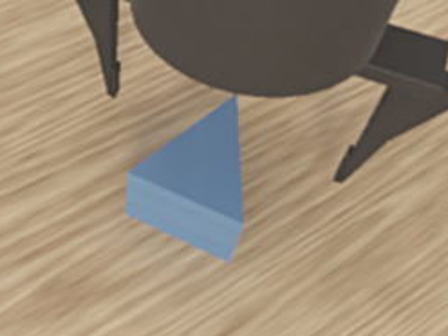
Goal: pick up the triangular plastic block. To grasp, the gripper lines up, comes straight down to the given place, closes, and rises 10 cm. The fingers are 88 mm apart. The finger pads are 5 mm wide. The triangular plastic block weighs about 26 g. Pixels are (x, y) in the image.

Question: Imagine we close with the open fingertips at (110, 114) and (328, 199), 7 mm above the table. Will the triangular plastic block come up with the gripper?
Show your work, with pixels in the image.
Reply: Way in: clear.
The fingers overlap it by 22 mm from their tips.
Width at the pads: 13 mm
Once gripped, the pads press on it about 20° from head-on.
Weight: about 26 g
Center of mass: (198, 181), 19 mm horizontally from the middle of where it's gripped
The pads can hold that.
Answer: Yes.
